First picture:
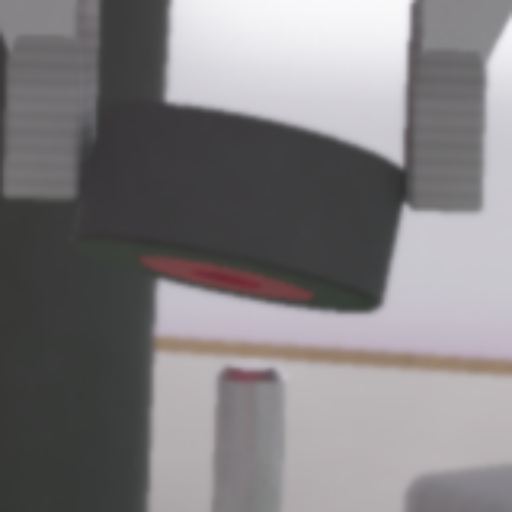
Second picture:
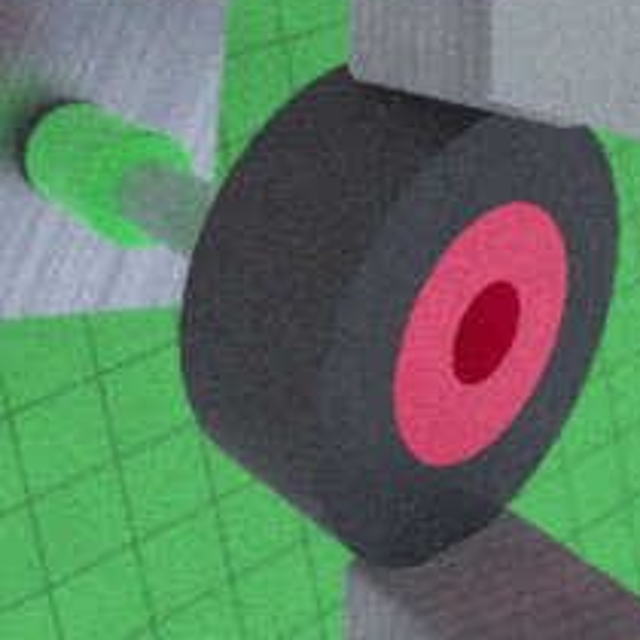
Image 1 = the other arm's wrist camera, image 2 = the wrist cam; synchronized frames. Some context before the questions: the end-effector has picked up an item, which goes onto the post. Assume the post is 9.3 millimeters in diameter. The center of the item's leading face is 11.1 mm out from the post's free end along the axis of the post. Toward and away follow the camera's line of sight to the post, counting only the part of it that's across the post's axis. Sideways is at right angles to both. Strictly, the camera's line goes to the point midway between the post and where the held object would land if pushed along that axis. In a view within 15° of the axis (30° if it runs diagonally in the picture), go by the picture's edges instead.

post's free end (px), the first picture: (252, 365)
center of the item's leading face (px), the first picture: (226, 279)
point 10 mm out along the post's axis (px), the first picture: (254, 289)
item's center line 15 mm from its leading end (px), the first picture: (250, 169)
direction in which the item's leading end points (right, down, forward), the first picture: [-0.20, 0.95, -0.23]
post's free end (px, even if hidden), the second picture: (284, 267)
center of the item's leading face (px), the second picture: (345, 256)
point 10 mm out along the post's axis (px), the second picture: (331, 292)
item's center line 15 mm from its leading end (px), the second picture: (460, 318)
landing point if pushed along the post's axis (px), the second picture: (292, 230)
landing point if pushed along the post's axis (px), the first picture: (223, 363)

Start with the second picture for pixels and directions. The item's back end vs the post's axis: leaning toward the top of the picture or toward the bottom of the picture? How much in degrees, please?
down, 1.4°

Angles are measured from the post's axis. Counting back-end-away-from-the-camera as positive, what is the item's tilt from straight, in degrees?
17.6 degrees

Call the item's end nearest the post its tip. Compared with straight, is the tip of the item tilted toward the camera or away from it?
The tip is tilted 17.6° toward the camera.

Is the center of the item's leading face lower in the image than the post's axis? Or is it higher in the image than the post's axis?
higher

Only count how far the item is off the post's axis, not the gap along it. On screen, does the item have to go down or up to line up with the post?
Down

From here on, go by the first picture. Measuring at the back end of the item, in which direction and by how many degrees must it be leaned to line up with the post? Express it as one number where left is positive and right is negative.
+10.4°

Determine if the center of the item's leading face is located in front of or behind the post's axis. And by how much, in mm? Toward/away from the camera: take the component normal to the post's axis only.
behind, 1 mm

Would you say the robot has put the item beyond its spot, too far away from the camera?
Yes
